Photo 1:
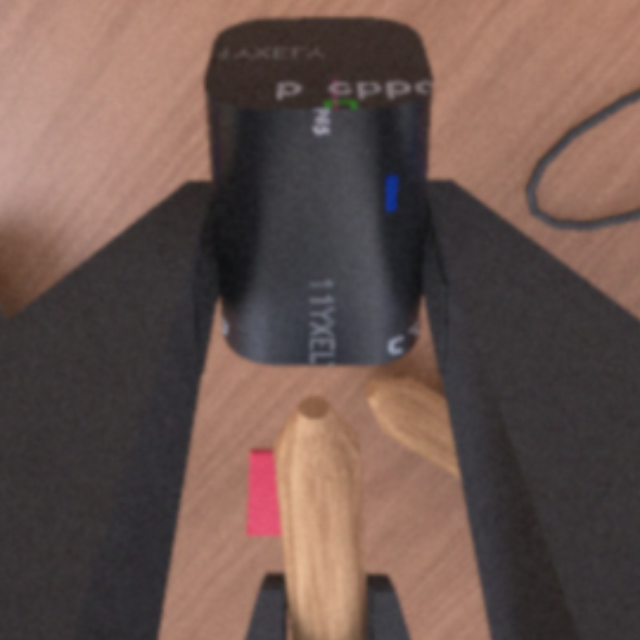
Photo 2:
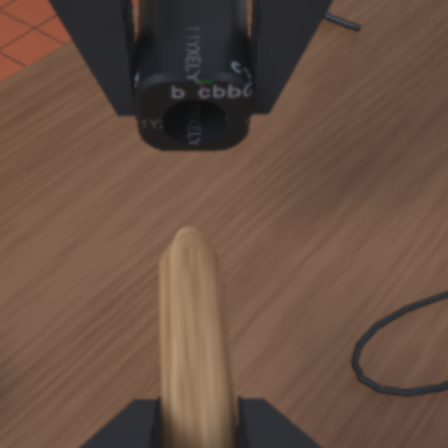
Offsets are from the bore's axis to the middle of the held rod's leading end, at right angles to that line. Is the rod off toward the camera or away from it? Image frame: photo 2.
away
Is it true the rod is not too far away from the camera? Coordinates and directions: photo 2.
No
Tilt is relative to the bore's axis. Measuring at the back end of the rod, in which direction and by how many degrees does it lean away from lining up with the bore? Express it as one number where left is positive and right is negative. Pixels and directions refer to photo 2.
-2°
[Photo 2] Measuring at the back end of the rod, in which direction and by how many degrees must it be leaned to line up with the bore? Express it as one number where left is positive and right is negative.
+2°
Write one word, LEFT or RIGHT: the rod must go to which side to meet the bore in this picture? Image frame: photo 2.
RIGHT
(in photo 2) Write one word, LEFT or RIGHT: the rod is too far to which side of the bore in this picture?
LEFT
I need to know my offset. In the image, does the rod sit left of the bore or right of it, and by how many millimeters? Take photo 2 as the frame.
Left of it, 1.5 mm
